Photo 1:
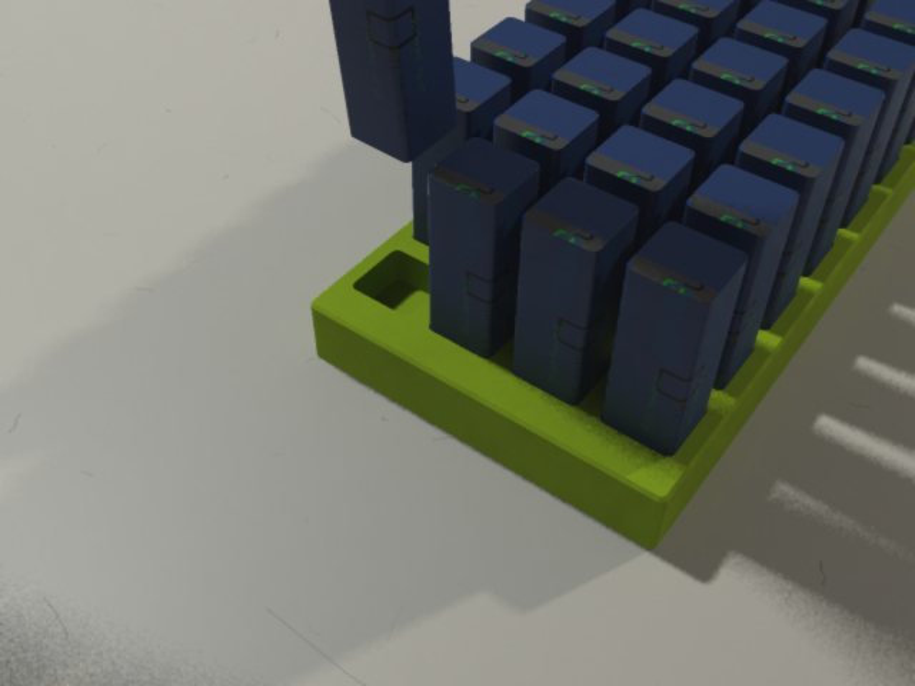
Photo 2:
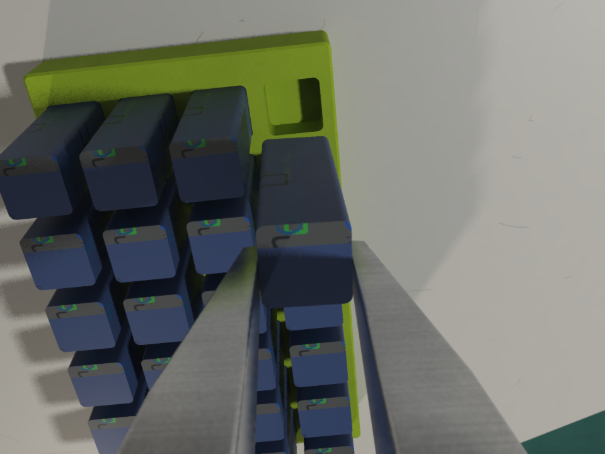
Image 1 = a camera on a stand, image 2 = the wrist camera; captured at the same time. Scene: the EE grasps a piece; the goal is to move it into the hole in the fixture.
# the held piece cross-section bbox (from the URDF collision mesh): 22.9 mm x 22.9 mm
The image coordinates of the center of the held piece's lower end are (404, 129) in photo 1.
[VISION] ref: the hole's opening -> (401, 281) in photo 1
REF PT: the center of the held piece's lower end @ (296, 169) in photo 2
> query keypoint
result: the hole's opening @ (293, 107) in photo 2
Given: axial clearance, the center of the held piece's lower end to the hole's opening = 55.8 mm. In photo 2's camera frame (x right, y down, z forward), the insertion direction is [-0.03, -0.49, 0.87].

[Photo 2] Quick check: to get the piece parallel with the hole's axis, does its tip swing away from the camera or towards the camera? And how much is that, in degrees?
towards, 5°
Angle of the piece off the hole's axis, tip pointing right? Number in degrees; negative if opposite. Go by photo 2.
-1
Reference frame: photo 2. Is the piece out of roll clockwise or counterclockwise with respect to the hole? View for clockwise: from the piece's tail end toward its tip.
clockwise
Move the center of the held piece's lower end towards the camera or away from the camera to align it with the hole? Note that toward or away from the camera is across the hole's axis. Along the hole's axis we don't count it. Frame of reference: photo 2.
towards
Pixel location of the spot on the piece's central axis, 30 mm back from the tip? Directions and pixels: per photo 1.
(393, 35)
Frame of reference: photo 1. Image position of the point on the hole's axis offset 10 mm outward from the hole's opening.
(400, 258)
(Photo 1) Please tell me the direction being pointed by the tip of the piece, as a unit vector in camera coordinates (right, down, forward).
[0.06, 0.66, 0.75]
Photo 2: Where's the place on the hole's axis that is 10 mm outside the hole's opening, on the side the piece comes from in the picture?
(294, 115)
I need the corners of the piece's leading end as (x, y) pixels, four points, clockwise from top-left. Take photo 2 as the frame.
(261, 139), (328, 135), (330, 197), (266, 201)
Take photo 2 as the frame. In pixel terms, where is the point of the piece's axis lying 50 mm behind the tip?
(302, 230)
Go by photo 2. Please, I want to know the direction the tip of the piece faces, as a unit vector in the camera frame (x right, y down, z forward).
[-0.04, -0.42, 0.91]
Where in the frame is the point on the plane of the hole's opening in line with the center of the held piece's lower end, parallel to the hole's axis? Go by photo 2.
(294, 115)
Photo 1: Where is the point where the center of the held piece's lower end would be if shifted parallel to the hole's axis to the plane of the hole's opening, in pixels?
(409, 275)
